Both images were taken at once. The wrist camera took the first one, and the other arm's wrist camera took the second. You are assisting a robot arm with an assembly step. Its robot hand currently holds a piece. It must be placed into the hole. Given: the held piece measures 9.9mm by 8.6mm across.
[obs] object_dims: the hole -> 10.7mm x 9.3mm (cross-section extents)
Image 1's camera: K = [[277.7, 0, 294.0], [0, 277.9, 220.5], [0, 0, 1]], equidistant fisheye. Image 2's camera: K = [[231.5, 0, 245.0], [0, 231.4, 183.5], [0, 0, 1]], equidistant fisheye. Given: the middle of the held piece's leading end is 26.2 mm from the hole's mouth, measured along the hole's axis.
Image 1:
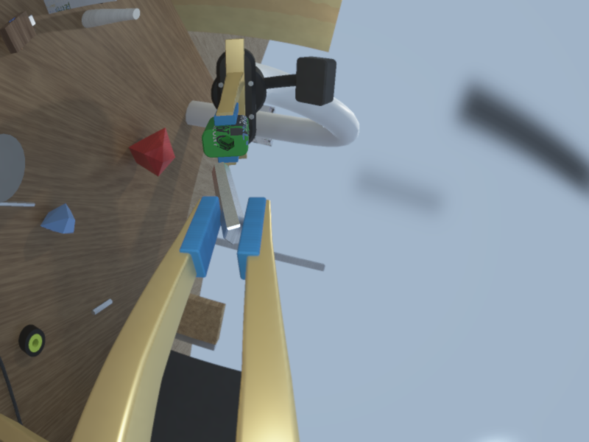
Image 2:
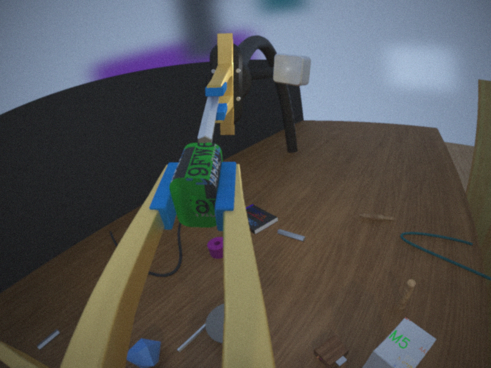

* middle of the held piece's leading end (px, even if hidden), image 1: [220, 169]
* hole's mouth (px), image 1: [226, 143]
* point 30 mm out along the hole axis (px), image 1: [221, 165]
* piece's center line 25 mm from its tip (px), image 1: [226, 193]
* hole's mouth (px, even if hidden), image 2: [205, 164]
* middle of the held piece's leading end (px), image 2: [204, 142]
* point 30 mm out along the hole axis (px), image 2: [212, 137]
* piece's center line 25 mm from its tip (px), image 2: [209, 118]
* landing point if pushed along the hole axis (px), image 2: [197, 166]
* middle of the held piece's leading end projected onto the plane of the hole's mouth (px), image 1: [224, 149]
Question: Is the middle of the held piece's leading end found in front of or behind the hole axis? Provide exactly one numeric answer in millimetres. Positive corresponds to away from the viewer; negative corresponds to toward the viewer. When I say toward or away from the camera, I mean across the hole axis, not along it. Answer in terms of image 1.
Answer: +4.6
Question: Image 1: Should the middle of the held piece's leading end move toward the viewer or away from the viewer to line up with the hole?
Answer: toward
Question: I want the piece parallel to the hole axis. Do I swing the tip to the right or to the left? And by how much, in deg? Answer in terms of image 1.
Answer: 11 degrees right
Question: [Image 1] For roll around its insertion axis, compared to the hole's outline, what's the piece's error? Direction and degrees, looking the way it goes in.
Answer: Clockwise 23°
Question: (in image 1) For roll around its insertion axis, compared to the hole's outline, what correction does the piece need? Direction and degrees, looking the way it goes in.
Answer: Counterclockwise 23°
